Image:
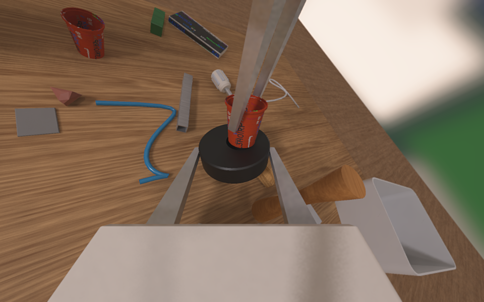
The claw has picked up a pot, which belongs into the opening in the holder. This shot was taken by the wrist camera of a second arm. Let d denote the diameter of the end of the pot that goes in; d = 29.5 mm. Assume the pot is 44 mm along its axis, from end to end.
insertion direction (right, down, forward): [0.02, 0.72, 0.69]
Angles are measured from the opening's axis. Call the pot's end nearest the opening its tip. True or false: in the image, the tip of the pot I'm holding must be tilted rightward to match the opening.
True
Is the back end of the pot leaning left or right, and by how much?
Right, 6.8°
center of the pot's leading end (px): [241, 139]
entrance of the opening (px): [240, 140]
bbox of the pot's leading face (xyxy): [228, 132, 254, 148]
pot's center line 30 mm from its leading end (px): [244, 115]
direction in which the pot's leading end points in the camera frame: [-0.10, 0.76, 0.64]
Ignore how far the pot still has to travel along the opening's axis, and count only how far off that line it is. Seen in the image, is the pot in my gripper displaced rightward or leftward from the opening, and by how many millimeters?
Rightward, 1.7 mm
